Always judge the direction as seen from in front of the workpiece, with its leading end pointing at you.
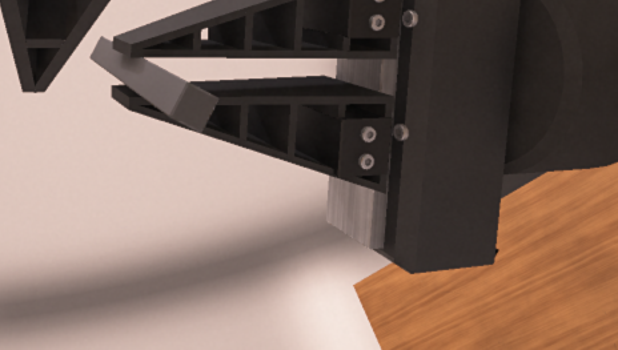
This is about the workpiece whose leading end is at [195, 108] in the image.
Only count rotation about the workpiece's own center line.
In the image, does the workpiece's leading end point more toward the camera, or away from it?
toward

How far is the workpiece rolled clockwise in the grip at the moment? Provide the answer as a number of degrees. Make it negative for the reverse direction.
27

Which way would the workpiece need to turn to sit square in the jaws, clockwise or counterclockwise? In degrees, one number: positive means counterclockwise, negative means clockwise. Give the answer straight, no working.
27
